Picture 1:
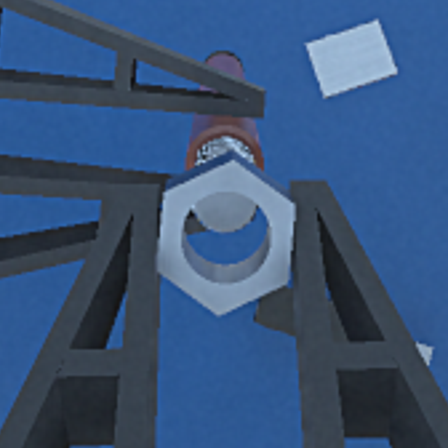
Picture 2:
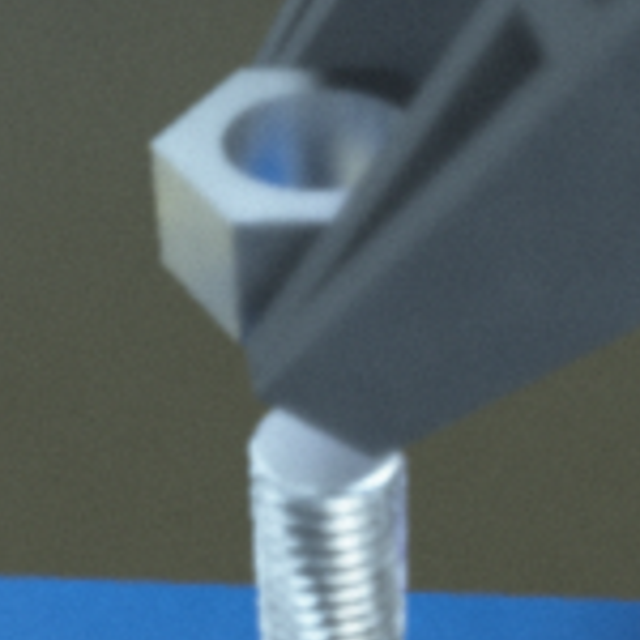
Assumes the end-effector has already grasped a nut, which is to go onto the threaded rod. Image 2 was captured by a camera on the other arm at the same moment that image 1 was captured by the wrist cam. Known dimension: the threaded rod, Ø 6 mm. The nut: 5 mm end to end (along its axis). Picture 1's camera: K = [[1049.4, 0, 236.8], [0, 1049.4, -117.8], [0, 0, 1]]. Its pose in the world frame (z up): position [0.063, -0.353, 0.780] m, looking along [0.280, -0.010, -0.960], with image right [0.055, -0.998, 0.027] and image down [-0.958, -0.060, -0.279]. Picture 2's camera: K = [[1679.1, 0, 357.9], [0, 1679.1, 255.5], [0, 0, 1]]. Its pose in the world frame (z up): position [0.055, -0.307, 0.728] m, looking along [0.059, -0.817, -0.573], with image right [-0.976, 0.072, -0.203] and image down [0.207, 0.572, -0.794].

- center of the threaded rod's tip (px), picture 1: [225, 198]
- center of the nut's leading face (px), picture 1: [225, 221]
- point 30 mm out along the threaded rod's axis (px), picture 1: [227, 310]
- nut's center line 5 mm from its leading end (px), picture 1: [226, 237]
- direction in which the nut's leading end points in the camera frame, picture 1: [-0.02, 0.09, 1.00]
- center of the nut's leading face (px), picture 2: [322, 263]
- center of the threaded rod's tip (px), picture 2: [327, 440]
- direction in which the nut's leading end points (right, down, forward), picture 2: [0.01, 0.82, 0.57]
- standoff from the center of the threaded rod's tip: 8.2 mm
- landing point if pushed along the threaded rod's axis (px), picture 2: [327, 440]
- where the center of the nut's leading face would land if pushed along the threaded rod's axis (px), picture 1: [225, 198]
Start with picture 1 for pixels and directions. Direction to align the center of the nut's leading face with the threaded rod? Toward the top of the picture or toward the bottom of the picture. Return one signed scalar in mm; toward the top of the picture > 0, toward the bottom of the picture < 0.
0.0
